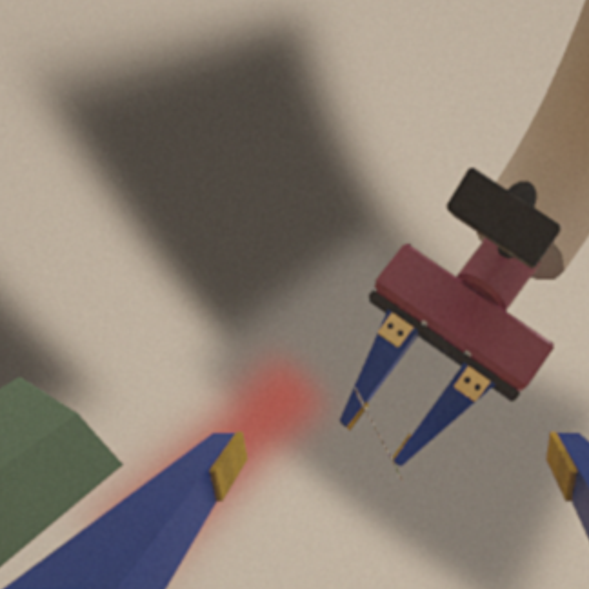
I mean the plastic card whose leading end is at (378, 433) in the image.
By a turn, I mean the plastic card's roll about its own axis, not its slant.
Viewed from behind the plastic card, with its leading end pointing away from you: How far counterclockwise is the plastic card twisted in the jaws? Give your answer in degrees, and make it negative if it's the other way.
+26
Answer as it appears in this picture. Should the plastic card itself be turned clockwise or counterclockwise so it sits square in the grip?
Counterclockwise
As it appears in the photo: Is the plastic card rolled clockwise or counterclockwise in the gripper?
Clockwise
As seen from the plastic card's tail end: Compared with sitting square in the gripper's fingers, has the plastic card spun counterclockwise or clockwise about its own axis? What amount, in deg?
26° counterclockwise
